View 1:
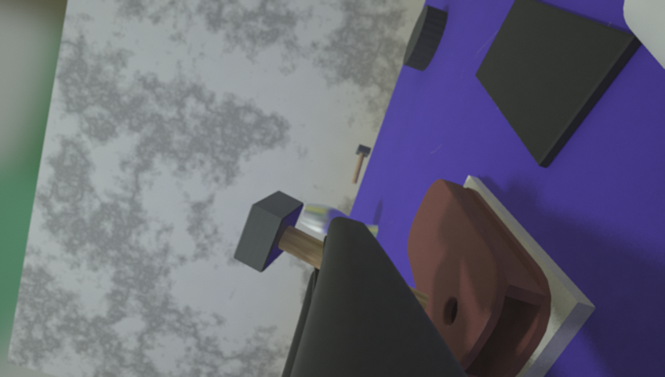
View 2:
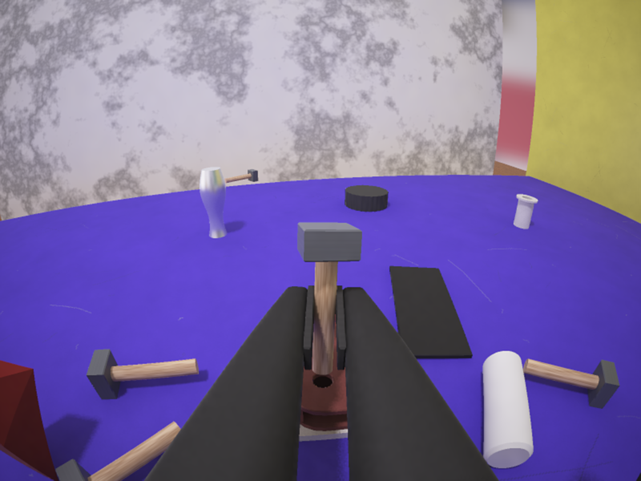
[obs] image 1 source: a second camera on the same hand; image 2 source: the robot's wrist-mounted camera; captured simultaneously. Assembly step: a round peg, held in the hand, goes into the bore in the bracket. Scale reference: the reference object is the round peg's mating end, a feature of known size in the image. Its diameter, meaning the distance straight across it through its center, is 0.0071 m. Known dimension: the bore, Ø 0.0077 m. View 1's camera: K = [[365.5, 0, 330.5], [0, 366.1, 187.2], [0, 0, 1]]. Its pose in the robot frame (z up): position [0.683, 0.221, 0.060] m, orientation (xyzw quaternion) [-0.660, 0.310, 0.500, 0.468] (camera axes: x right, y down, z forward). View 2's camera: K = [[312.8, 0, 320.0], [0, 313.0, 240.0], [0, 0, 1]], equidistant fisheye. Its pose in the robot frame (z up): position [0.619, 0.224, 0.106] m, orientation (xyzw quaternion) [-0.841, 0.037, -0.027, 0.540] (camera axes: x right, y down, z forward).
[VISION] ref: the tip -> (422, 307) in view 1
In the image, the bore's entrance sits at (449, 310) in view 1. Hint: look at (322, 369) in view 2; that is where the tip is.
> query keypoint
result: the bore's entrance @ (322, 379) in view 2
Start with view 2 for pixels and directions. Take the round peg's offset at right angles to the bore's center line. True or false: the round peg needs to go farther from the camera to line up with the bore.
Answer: True
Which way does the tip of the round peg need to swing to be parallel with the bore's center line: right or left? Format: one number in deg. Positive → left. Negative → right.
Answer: -1
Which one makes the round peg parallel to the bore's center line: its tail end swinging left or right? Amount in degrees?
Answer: 1 degree left
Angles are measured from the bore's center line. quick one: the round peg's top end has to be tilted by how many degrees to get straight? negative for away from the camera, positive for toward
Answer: +14°
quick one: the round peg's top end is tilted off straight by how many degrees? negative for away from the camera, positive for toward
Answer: -14°
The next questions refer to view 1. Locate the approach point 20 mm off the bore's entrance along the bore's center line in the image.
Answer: (379, 288)
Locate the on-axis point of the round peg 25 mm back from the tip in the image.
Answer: (336, 263)
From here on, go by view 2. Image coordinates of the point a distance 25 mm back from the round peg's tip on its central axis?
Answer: (325, 304)
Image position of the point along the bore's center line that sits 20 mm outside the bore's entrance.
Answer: (323, 341)
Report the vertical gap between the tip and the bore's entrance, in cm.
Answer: 0.79
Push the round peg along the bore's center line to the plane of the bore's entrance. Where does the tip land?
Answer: (322, 383)
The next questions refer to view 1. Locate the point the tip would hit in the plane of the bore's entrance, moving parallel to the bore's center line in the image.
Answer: (450, 316)
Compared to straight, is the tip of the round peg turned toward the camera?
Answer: Yes
